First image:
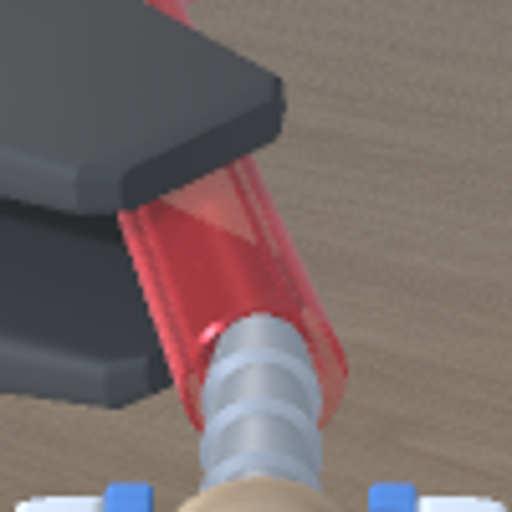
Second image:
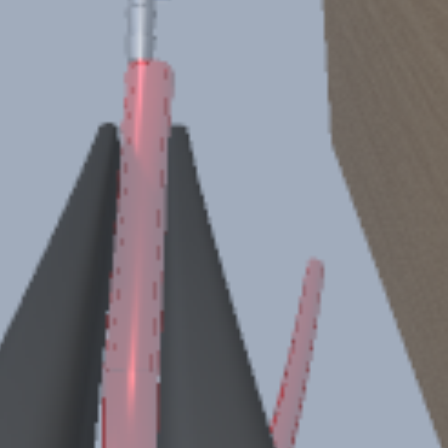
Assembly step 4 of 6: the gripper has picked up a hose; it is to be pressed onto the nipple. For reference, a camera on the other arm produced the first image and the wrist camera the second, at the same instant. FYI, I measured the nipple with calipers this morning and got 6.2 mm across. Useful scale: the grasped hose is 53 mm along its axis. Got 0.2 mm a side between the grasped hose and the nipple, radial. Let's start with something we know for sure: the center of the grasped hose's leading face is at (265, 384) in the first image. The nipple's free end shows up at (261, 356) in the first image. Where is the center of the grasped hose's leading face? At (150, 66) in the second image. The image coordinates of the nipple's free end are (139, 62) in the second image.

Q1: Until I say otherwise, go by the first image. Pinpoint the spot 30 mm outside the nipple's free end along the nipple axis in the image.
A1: (261, 135)
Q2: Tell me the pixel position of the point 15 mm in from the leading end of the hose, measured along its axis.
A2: (217, 265)
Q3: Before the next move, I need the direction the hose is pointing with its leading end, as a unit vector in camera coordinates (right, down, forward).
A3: [0.18, 0.38, -0.91]
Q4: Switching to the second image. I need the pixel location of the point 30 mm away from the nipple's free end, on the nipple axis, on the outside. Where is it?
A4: (134, 222)
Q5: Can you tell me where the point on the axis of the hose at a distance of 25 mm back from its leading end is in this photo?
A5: (142, 196)
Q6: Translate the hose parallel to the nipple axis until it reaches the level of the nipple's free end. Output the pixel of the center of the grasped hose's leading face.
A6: (150, 62)
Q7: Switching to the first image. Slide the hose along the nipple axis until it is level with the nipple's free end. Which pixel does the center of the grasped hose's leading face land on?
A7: (265, 391)
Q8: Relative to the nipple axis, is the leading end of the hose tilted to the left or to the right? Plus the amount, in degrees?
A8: 11° right
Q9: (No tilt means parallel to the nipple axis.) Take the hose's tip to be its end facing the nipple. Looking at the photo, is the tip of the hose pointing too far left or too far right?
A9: It's pointing too far right.
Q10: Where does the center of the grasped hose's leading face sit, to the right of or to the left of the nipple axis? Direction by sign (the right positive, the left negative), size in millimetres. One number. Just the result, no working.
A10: 0
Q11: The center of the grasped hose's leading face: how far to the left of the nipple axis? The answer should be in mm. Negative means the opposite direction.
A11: 0
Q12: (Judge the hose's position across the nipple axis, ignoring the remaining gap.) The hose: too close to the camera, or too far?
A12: Too far
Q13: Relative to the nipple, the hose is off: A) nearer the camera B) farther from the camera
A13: B
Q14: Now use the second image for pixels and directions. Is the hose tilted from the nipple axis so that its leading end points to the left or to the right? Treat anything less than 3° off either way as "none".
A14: none
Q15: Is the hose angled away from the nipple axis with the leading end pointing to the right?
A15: Yes
